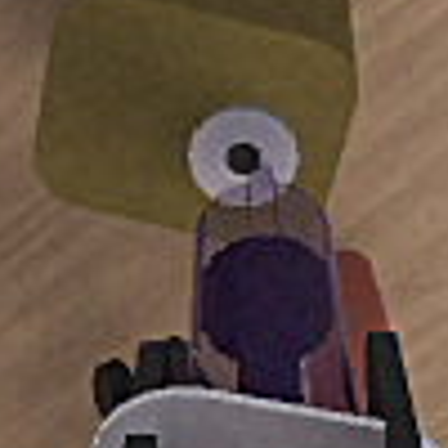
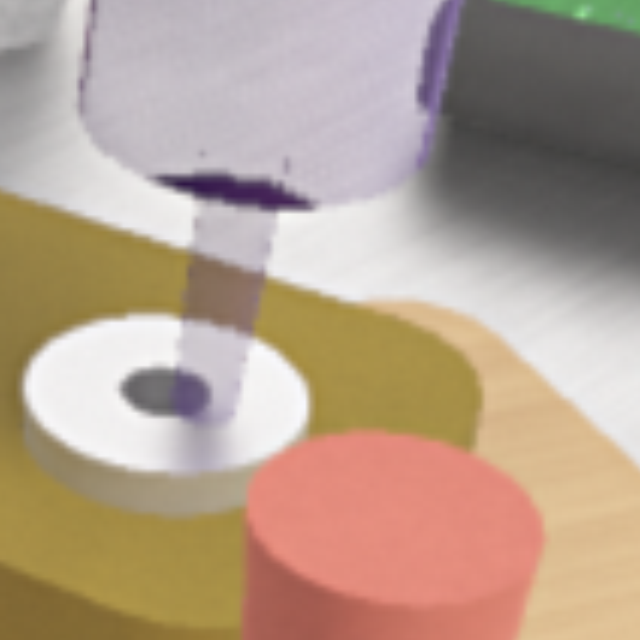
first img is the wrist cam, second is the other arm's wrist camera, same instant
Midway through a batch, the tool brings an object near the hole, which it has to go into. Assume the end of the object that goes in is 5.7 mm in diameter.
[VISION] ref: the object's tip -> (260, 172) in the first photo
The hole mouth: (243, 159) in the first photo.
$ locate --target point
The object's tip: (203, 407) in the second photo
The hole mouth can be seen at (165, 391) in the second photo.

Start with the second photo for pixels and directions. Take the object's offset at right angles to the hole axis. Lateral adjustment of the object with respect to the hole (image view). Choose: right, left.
Left

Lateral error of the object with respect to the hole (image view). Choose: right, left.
Right

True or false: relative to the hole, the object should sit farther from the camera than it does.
True

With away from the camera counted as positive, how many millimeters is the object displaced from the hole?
-3 mm

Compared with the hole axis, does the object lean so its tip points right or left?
Left

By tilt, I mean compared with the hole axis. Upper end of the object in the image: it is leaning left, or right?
right
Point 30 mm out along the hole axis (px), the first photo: (234, 238)
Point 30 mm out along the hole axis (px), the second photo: (200, 20)
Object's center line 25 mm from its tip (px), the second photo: (253, 106)
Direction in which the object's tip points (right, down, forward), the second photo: [-0.01, 0.81, 0.59]
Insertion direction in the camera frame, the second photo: [0.03, 0.84, 0.55]
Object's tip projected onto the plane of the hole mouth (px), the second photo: (202, 417)
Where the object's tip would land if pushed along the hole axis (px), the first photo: (260, 170)

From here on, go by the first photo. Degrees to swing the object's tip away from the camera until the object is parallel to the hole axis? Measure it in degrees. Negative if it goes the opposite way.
1

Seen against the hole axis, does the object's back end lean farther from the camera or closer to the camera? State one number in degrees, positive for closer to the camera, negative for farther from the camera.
-1

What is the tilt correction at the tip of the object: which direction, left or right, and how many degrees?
Right, 3°

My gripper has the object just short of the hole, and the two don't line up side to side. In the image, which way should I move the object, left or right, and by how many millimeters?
Left, 3 mm
